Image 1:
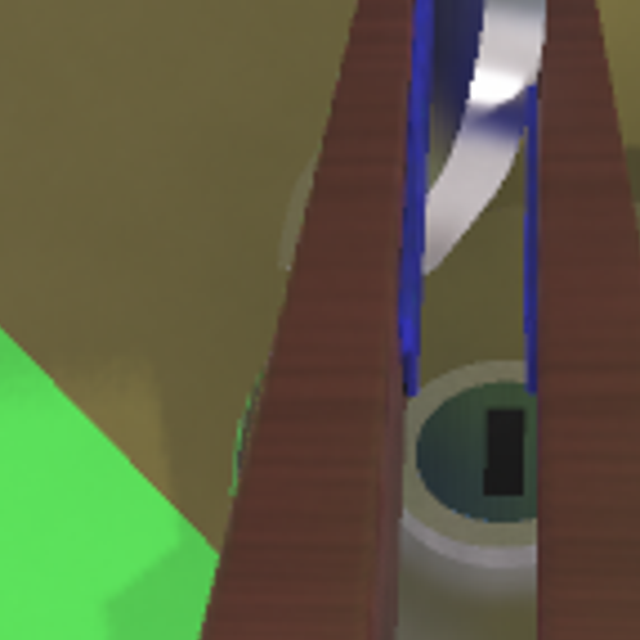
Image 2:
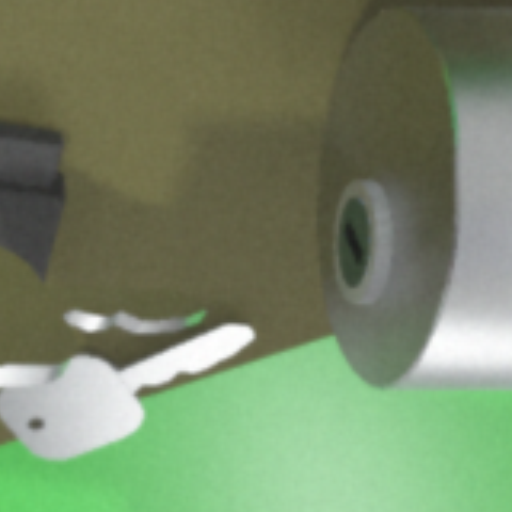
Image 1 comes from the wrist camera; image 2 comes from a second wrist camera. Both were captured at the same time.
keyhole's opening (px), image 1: (504, 450)
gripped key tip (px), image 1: (295, 255)
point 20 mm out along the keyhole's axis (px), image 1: (496, 273)
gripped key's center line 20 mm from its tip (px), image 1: (362, 152)
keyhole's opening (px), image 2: (353, 242)
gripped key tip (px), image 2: (199, 310)
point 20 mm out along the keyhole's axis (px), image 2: (222, 241)
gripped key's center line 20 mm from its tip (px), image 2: (98, 309)
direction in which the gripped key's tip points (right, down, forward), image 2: [0.87, 0.02, 0.50]
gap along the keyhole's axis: 21.3 mm
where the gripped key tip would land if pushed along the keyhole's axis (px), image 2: (331, 311)
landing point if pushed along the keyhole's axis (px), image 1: (317, 444)
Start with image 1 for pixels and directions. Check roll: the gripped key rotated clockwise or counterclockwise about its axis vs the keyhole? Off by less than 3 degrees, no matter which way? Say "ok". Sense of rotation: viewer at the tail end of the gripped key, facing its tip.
ok
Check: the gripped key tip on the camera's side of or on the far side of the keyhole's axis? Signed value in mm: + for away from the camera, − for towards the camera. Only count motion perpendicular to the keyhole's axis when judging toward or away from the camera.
2.3
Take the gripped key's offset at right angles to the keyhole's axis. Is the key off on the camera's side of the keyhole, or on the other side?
the other side
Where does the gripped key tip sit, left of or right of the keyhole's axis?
left
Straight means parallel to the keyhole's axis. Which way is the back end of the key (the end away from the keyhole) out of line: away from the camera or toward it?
Toward it
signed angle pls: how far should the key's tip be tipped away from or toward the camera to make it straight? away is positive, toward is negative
-24°
